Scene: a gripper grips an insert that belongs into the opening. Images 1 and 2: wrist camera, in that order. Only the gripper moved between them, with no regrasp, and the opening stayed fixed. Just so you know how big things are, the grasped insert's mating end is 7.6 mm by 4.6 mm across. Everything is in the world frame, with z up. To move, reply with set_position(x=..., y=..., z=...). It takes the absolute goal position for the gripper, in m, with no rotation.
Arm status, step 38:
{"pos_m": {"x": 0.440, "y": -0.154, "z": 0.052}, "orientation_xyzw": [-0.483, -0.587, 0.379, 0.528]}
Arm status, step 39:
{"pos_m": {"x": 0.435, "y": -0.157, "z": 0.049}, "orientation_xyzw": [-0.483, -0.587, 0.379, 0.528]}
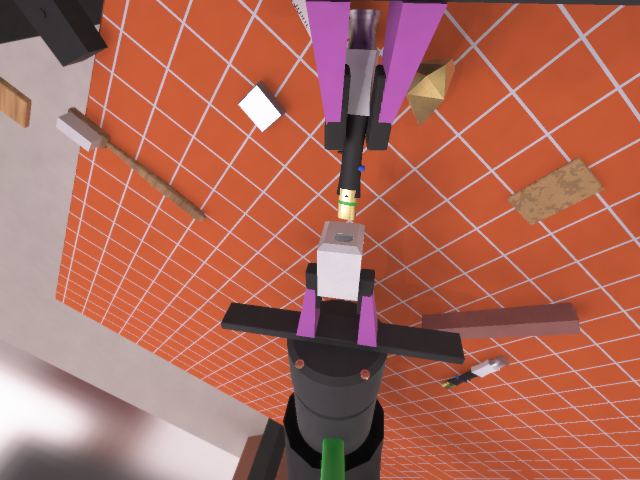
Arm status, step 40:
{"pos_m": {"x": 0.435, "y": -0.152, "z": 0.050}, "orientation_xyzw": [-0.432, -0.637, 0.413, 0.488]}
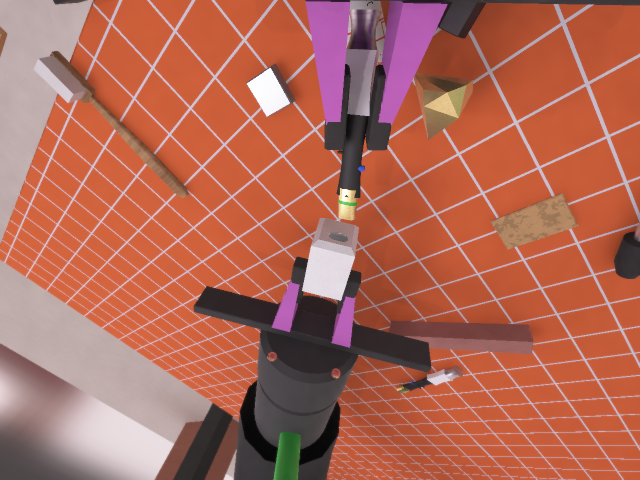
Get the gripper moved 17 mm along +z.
set_position(x=0.435, y=-0.152, z=0.067)
